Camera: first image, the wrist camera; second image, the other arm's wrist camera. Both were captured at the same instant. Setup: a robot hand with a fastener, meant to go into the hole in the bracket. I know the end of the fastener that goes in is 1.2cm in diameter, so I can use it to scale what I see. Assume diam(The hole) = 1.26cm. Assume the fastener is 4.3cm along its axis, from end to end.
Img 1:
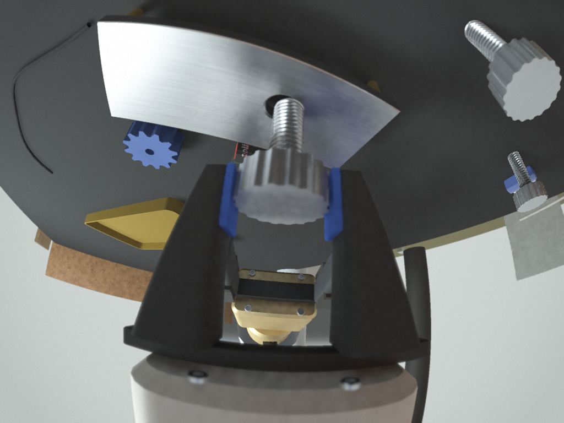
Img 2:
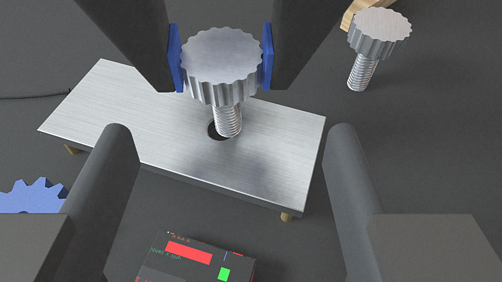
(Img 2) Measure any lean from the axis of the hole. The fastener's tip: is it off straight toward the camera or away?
Away, by 2°.
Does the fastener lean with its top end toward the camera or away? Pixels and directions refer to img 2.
toward
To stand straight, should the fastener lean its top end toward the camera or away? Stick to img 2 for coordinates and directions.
away
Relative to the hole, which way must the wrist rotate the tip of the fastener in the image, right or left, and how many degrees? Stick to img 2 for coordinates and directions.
Left, 2 degrees
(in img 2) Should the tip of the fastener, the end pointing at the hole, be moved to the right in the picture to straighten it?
No
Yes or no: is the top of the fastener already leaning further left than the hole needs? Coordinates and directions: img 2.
yes
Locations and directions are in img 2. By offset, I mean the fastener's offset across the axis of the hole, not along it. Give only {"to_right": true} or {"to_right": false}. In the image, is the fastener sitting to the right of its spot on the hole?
{"to_right": true}
